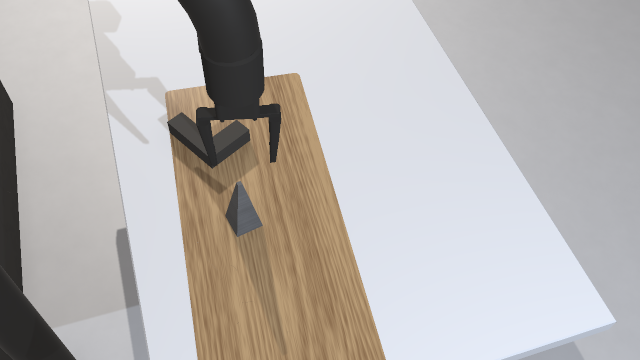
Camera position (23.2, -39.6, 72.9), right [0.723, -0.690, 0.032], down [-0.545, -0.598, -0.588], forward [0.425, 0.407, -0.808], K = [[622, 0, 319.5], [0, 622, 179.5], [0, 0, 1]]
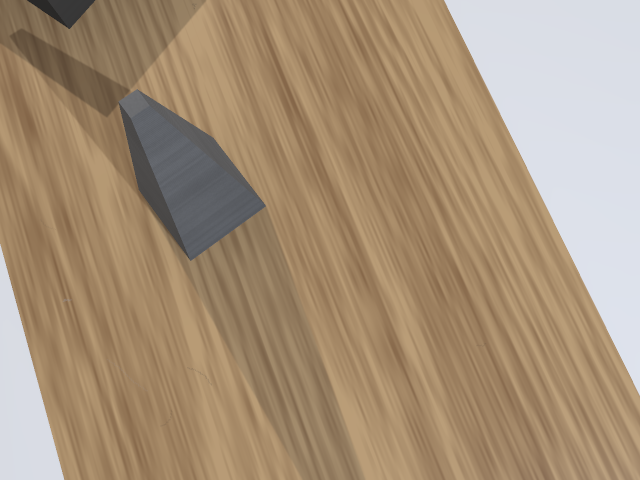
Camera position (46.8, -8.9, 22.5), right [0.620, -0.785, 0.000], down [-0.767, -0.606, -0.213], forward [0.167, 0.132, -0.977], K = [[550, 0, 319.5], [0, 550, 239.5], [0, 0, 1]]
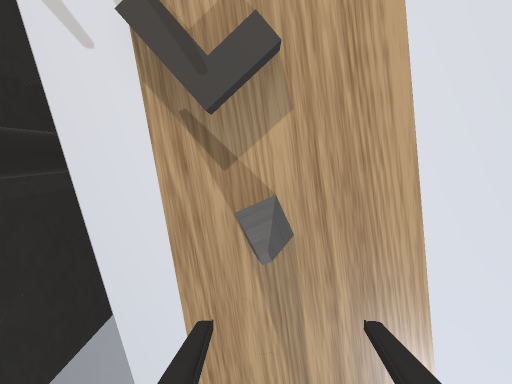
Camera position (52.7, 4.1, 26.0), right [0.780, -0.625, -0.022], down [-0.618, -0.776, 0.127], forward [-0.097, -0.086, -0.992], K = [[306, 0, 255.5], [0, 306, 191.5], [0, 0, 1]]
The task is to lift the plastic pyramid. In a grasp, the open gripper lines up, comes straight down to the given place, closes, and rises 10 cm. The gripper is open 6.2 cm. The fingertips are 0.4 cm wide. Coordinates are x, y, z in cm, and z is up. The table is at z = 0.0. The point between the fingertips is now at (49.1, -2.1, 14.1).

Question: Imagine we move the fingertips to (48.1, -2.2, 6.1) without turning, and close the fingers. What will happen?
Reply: The fingers miss it, and close on air.
